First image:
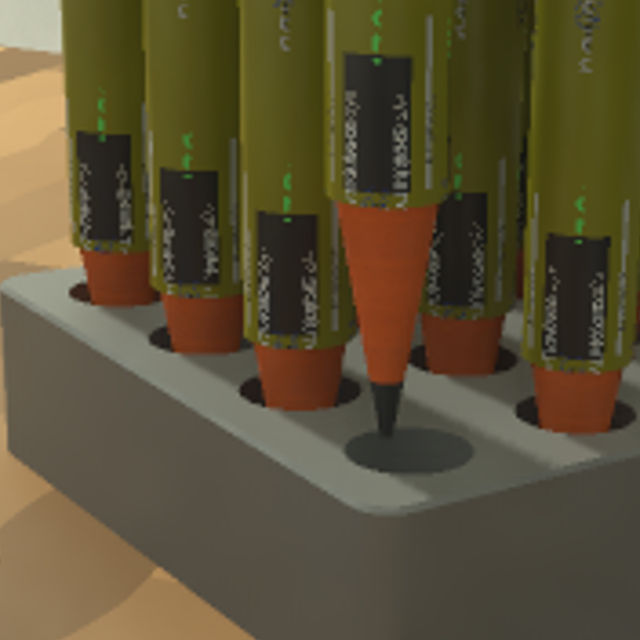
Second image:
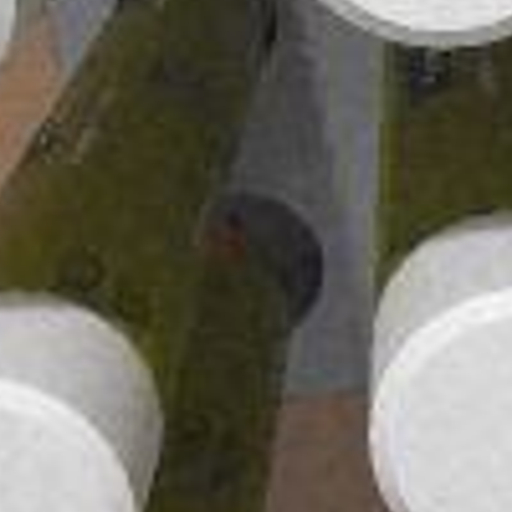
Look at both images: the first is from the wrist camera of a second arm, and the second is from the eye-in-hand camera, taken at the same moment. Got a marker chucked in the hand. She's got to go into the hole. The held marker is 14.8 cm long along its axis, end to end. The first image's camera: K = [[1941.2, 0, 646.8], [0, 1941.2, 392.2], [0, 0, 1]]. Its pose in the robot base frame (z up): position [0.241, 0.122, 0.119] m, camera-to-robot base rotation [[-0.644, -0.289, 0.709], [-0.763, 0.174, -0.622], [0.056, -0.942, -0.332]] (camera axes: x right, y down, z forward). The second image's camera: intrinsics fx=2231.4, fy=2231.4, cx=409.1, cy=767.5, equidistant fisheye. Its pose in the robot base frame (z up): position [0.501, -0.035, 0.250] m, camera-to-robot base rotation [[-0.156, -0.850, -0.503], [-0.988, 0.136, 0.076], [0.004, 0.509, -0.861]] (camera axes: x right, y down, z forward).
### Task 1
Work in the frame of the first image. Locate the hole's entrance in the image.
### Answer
x=409, y=450
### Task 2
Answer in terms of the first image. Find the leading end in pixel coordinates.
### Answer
x=386, y=436
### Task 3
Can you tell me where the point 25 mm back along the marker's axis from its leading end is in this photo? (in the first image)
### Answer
x=387, y=250
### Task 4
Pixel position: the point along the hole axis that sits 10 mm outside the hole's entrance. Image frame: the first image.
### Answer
x=410, y=376
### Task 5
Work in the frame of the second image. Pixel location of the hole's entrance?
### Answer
x=243, y=269
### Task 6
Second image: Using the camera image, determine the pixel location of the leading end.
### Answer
x=233, y=222
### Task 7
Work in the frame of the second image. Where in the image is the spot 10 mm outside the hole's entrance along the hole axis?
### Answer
x=237, y=300
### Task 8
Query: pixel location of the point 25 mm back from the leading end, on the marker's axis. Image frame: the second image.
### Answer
x=213, y=297
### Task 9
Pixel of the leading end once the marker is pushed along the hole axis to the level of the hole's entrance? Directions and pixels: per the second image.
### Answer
x=233, y=222
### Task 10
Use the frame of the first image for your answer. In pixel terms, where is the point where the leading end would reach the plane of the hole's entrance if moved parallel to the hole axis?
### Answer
x=386, y=438
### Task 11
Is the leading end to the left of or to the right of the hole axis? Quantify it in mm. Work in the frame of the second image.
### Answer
2 mm left
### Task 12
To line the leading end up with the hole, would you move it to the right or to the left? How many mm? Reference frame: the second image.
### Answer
2 mm right
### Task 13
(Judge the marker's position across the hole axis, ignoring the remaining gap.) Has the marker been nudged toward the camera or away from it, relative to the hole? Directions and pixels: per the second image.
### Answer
Toward it
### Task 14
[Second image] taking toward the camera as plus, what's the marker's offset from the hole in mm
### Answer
+5 mm
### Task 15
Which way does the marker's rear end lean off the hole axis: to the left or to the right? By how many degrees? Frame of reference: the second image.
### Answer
0.3° left
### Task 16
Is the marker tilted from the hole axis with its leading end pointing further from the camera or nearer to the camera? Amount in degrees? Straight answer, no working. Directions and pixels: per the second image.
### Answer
0.4° further
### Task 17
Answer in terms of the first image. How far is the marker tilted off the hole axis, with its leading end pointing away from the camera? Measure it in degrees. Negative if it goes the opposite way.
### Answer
-0.3
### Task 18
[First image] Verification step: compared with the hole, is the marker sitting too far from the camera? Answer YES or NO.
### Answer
YES
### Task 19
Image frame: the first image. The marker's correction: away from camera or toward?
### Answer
Toward the camera.
